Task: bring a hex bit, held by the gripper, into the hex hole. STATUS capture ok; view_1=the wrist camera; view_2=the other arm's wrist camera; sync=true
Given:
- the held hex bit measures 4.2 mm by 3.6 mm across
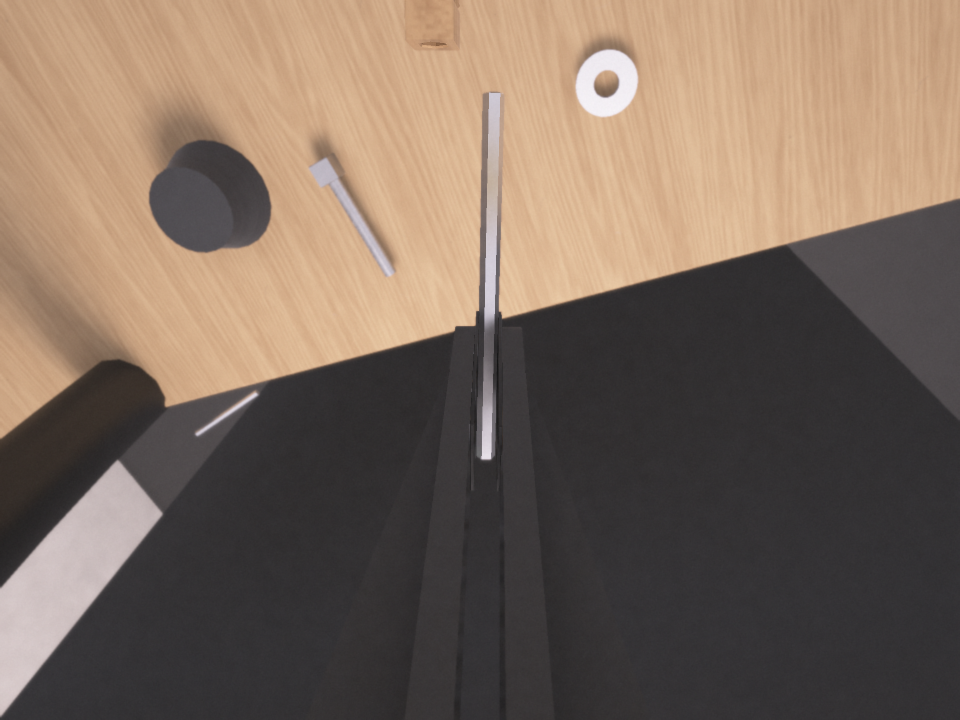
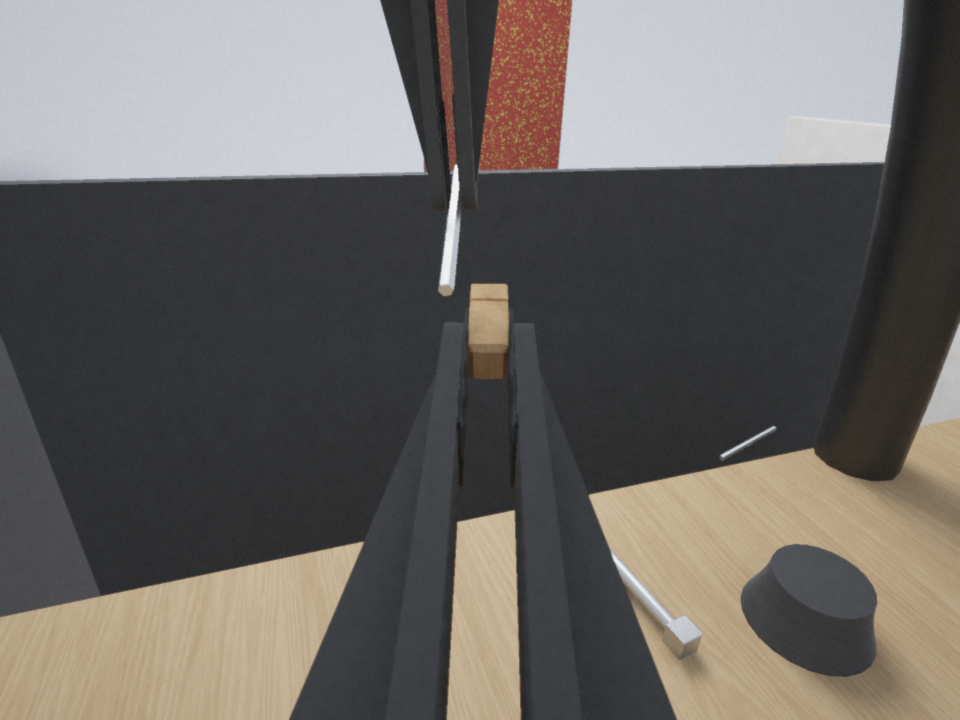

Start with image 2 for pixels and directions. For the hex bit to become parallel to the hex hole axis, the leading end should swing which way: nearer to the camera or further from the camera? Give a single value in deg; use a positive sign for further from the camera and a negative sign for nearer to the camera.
-1

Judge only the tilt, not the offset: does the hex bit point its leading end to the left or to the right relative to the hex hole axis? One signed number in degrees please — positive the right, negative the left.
0

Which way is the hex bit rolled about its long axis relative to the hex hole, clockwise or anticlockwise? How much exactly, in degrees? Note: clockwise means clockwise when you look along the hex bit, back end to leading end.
Anticlockwise, 19 deg

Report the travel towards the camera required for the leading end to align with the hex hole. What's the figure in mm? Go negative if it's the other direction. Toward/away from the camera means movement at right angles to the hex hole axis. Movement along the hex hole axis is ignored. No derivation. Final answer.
2.9

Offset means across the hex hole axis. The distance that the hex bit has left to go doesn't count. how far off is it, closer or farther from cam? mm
farther, 2.9 mm

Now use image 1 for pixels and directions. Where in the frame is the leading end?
(493, 93)

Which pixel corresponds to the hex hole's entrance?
(433, 45)

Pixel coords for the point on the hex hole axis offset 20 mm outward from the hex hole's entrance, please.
(434, 162)

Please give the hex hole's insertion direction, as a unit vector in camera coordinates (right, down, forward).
[0.02, -0.95, -0.31]

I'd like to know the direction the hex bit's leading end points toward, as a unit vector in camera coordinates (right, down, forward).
[0.02, -0.96, -0.28]

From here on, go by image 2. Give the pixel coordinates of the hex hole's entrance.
(489, 300)

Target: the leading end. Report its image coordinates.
(445, 290)

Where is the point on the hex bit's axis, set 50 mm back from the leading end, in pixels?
(455, 201)

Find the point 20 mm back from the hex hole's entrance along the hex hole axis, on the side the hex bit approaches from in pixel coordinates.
(489, 258)

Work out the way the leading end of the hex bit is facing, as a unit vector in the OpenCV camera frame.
[-0.02, 0.66, -0.75]

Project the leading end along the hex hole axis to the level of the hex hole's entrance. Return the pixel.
(443, 307)

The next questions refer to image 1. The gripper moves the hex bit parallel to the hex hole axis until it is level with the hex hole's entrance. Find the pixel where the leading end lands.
(494, 47)

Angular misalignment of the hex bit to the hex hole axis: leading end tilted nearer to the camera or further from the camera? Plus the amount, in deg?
Further, 1 deg

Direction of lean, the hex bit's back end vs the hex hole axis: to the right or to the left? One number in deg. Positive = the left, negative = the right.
0

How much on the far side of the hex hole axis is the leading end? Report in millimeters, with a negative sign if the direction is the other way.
0.8

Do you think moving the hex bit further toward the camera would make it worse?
No
